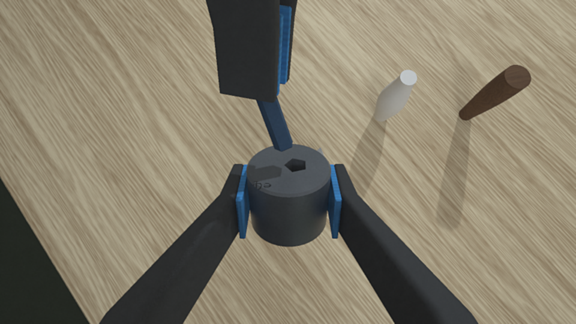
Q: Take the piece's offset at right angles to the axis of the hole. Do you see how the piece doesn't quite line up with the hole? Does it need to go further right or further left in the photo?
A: It needs to go further right.

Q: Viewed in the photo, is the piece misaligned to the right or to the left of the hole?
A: Left

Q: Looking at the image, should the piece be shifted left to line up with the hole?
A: No

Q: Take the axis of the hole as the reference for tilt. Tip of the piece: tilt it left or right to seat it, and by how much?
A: Left by 18°

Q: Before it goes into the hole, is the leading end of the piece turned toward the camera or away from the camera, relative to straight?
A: toward
